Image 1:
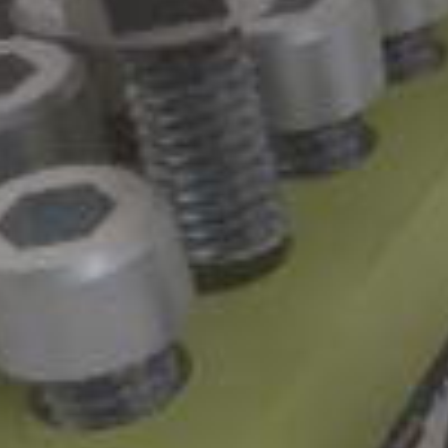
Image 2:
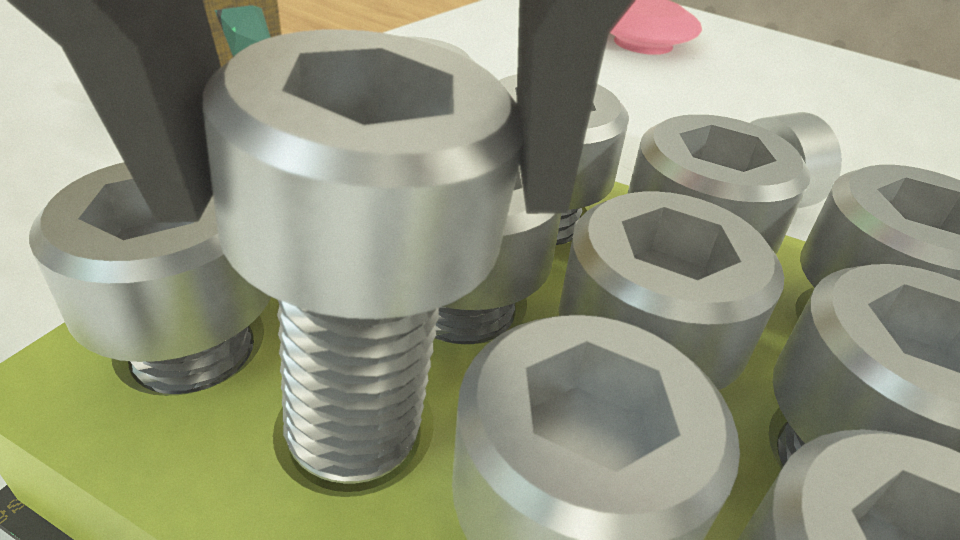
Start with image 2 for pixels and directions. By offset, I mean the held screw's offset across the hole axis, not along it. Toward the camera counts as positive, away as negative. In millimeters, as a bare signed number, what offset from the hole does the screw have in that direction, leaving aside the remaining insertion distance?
2

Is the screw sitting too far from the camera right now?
No

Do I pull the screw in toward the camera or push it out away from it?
Push it out away from the camera, 2 mm.

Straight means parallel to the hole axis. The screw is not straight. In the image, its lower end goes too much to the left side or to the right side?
left

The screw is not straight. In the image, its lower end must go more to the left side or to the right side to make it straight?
right
